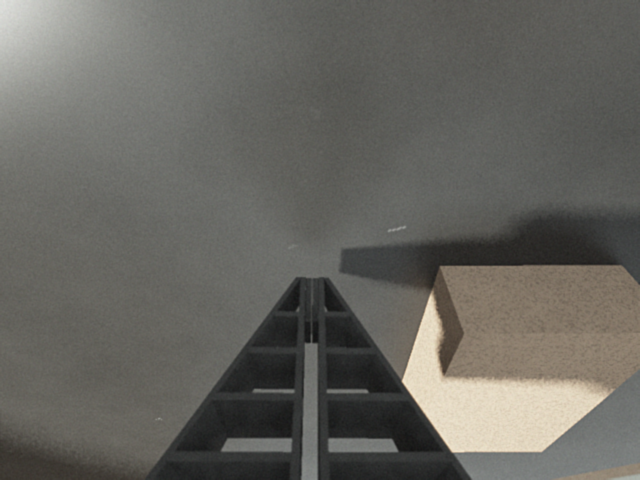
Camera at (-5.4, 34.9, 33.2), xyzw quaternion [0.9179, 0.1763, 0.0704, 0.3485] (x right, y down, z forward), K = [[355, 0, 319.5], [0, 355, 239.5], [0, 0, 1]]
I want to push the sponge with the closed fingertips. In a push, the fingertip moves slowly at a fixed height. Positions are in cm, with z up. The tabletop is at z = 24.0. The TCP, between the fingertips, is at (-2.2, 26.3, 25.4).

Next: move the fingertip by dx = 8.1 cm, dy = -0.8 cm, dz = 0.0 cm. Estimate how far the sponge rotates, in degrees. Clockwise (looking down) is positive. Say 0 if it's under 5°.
16
